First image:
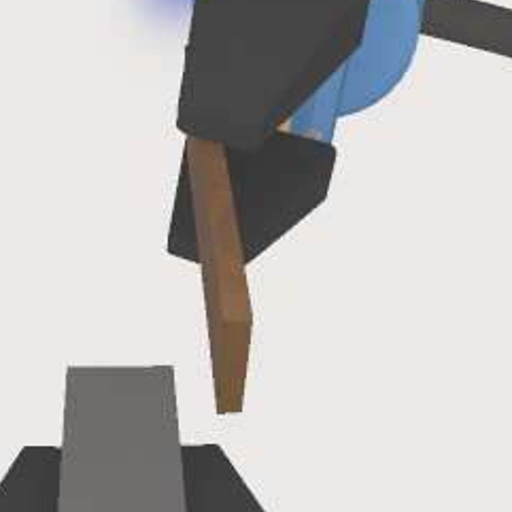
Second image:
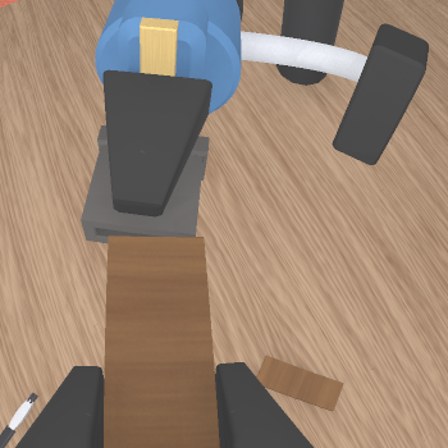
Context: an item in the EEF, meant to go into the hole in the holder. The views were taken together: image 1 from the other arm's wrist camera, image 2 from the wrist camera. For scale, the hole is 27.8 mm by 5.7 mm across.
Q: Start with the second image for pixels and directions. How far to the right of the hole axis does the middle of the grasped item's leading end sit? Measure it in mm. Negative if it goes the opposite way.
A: 5.3
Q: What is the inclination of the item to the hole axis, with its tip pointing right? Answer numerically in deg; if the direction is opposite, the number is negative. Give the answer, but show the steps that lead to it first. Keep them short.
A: Tip at x=156, y=239
50 mm back along its center line: x=160, y=423
If it were straight, that would be at x=127, y=421
The difference has a component of 32.8 px right
At about 4.29 px/mm, that's 32.8 / 4.29 = 7.6 mm
Its tail end leans asin(7.6 / 50) = 9° that way, so its tip points left
Final answer: -9
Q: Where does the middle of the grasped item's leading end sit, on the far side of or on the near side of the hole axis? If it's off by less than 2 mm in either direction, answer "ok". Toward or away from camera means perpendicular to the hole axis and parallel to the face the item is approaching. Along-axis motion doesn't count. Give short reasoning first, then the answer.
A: The second image: tip at x=156, y=239, hole at x=138, y=238
The first image: tip at x=233, y=371, hole at x=121, y=446
Let g be the gap along the axis, d the offset away from the second image's camera, and s the offset to the right in the second image
s ≈ 5.3 mm
In the second image it looks -0.4 mm out along the axis: 0.89 g + 0.46 d - 0.01 s = -0.4
In the first image it looks 17.2 mm across the axis (right is positive): -1.0 d - 0.09 s = 17.2
Solving: g = 8.7 mm, d = -17.7 mm
Final answer: Near side
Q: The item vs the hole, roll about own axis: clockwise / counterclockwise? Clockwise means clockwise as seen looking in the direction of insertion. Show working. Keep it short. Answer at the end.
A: Across its tip, its midline runs from x=108, y=238 to x=202, y=240
Matched to the hole, that would run from x=108, y=240 to x=203, y=238
So it's rolled about 3° clockwise
Final answer: Clockwise
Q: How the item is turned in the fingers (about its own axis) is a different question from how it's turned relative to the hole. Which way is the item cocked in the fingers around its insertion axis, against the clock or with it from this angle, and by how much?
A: With the clock, 4°
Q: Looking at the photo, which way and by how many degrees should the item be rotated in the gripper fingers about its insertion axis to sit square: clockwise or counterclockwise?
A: counterclockwise, 4°
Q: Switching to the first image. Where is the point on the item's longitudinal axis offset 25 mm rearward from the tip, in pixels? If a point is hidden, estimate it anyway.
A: x=217, y=253
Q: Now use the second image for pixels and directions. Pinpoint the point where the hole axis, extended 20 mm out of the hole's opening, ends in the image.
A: x=127, y=295
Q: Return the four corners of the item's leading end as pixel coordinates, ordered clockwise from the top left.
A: x=108, y=235, x=203, y=236, x=201, y=243, x=108, y=242
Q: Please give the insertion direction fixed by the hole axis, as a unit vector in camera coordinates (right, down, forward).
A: [0.12, -0.76, 0.64]
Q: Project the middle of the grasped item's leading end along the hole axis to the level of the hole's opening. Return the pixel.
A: x=160, y=213
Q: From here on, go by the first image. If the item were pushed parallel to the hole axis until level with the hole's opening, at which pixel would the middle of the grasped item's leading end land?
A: x=241, y=414
